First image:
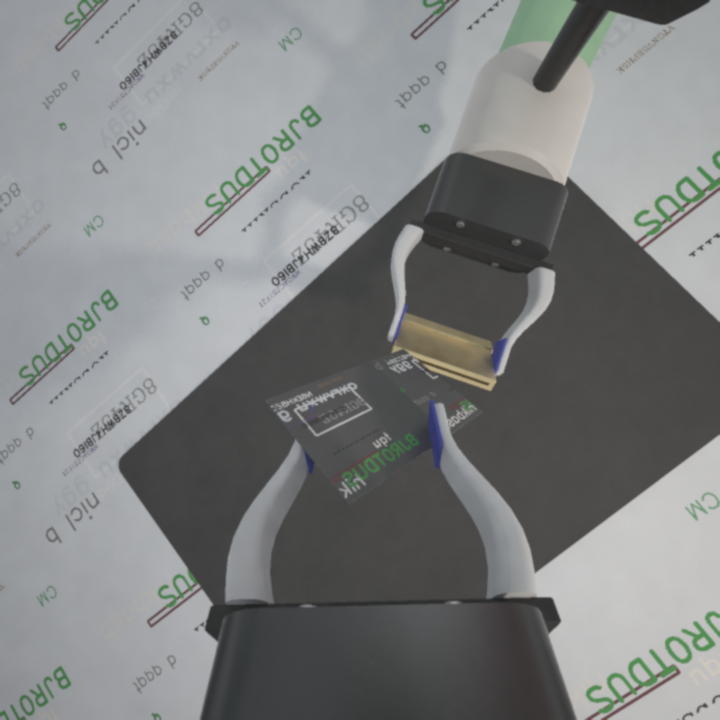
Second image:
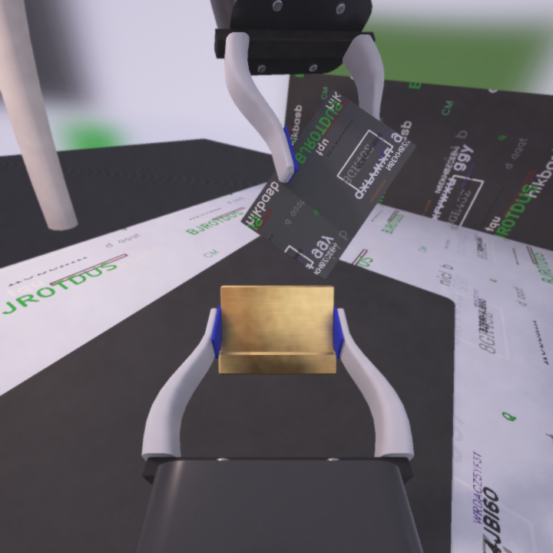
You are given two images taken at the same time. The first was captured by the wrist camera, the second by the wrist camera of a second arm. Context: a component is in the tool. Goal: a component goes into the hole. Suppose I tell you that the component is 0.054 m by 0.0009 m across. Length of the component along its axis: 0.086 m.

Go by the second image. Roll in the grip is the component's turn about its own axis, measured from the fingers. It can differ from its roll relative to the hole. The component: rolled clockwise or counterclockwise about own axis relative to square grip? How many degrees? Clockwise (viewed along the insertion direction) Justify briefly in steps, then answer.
Across its tip, its midline runs from (242, 223) to (322, 278)
Square in the fingers, that would run from (243, 221) to (316, 276)
So it's rolled about 24° clockwise
Answer: Clockwise, 24°
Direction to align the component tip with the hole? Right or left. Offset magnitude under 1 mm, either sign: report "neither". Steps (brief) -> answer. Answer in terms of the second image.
Tip at (282, 250), hole at (277, 286)
Gap along the axis ≈ 19.1 mm
Pushed straight in, it lands at (282, 286)
Its miss has a component of 5.1 px right
Scale that way ≈ 1.85 px/mm
Offset = 5.1 / 1.85 = 2.8 mm
Answer: Left
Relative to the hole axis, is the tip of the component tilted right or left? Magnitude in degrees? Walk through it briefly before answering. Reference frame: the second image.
Tip at (282, 250)
50 mm back along its center line: (336, 173)
If it were straight, that would be at (282, 153)
The difference has a component of 54.1 px right
At about 1.91 px/mm, that's 54.1 / 1.91 = 28.3 mm
Its tail end leans asin(28.3 / 50) = 34° that way, so its tip points left
Answer: Left, 34°
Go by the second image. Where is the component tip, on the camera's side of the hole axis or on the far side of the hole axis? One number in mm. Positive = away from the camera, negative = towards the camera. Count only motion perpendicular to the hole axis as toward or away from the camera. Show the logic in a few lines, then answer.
The second image: tip at (282, 250), hole at (277, 286)
The first image: tip at (440, 378), hole at (442, 368)
Let g be the gap along the axis, d the offset away from the second image's camera, and s the offset to the right in the second image
s ≈ 2.7 mm
In the second image it looks 18.6 mm out along the axis: 1.0 g + 0.08 d = 18.6
In the first image it looks 5.1 mm out along the axis: 0.51 g + 0.81 d - 0.29 s = 5.1
Solving: g = 19.0 mm, d = -4.7 mm
Answer: -4.7
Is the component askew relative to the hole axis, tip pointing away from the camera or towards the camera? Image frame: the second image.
Towards
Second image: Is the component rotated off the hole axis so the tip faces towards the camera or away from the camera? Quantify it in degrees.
Towards, 4°
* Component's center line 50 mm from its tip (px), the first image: (371, 412)
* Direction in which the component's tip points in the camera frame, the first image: [0.73, -0.26, 0.63]
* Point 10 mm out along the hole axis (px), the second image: (277, 267)
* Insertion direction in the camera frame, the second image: [0.00, 1.00, 0.05]
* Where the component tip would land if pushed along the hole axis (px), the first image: (441, 360)
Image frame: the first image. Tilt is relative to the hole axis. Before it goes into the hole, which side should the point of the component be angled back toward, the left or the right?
It should be angled back toward the left.
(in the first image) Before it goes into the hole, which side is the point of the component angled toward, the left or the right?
It's angled toward the right.
